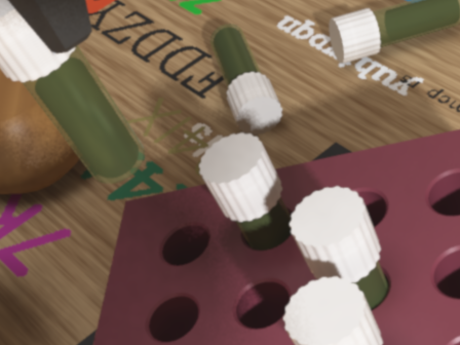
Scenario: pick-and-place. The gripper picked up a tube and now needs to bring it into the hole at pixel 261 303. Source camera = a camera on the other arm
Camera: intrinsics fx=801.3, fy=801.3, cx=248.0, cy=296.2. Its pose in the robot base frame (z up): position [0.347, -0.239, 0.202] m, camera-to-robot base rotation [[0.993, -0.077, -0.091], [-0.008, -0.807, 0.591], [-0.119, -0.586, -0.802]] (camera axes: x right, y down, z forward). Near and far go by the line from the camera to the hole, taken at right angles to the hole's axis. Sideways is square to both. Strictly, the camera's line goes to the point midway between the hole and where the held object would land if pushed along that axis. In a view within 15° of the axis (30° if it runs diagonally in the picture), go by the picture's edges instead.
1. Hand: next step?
Swing the tube's back end 4.2° away from the camera, pivoting on its tip. Move the tube 10.2 mm right and 23.3 mm toward the camera. Then push it straight in.
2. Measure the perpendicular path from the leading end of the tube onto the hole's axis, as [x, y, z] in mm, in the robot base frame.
[18.8, -16.3, 5.1]
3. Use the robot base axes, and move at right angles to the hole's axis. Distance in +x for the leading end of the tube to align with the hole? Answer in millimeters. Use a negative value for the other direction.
18.8
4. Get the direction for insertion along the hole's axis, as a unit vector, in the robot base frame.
[0.24, -0.02, -0.97]
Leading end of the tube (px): [119, 162]
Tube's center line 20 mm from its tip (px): [77, 102]
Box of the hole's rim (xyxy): [235, 280, 288, 327]
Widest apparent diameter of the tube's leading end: 52 px
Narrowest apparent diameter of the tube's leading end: 34 px
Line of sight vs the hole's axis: 41.2°
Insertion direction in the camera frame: [0.36, 0.57, 0.74]
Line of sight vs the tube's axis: 50.8°
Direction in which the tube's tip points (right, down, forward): [0.33, 0.52, 0.79]
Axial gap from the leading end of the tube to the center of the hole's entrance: 43.3 mm
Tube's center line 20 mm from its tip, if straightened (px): [75, 99]
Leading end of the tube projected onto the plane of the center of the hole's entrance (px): [194, 271]
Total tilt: 4.2°
